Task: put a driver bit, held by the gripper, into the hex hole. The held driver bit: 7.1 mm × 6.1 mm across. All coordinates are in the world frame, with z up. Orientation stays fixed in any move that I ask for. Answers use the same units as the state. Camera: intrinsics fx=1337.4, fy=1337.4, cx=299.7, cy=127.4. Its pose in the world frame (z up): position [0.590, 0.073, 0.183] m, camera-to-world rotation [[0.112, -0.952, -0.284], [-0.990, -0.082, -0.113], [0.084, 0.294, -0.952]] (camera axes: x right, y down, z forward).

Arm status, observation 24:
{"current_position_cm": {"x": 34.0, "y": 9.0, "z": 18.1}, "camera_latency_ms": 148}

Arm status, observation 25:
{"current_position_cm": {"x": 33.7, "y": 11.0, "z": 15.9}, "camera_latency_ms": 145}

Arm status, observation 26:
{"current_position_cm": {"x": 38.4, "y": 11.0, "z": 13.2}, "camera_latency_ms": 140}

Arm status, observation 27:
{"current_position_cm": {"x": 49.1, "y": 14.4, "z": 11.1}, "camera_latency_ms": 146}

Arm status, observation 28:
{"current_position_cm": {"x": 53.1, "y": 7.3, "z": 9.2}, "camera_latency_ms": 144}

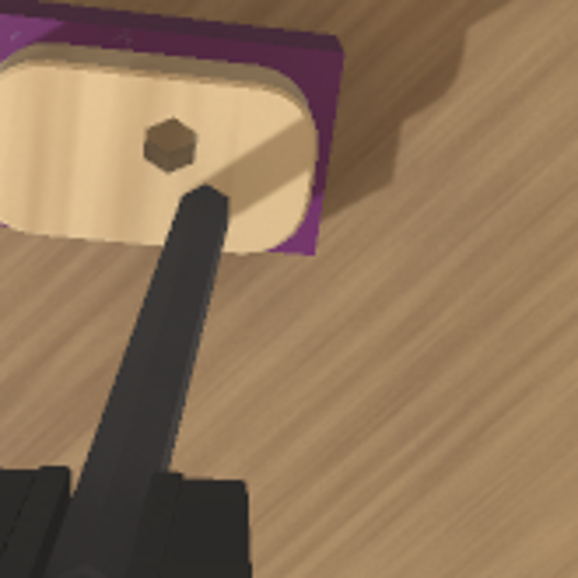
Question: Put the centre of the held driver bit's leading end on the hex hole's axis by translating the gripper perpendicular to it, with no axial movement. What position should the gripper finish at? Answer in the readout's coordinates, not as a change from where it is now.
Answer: {"x": 53.9, "y": 7.8, "z": 9.2}
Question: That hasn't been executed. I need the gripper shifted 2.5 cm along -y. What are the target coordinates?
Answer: {"x": 53.1, "y": 4.8, "z": 9.2}
